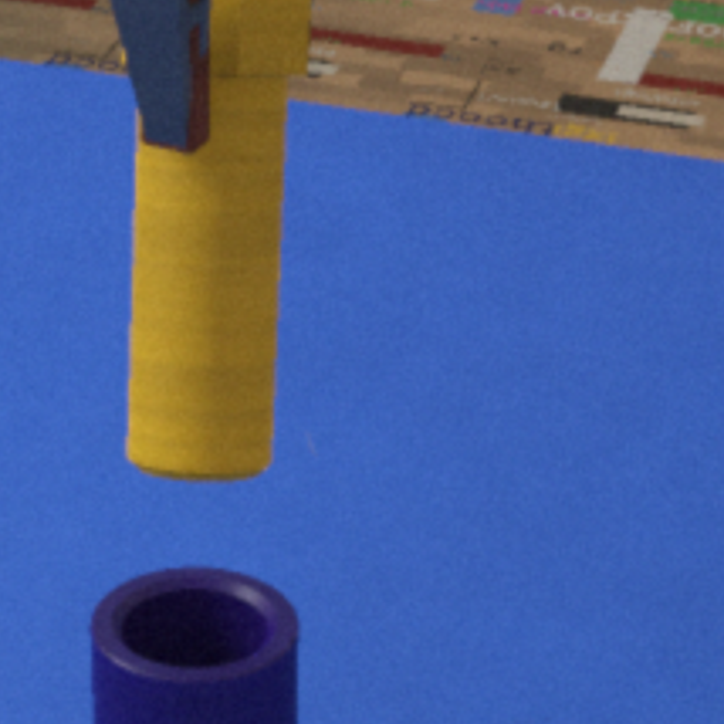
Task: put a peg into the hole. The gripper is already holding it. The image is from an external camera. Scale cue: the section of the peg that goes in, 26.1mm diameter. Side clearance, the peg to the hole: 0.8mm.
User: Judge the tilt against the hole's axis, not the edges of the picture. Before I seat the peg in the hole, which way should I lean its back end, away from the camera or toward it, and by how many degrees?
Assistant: Toward the camera, by 20 degrees.
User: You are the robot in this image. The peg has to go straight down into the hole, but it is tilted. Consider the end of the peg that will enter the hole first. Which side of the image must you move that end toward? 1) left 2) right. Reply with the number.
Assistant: 2
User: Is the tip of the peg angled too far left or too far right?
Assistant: Too far left
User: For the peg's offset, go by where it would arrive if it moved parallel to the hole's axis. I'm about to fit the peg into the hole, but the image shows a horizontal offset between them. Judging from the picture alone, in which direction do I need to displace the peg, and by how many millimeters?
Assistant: Left, 1.0 mm.
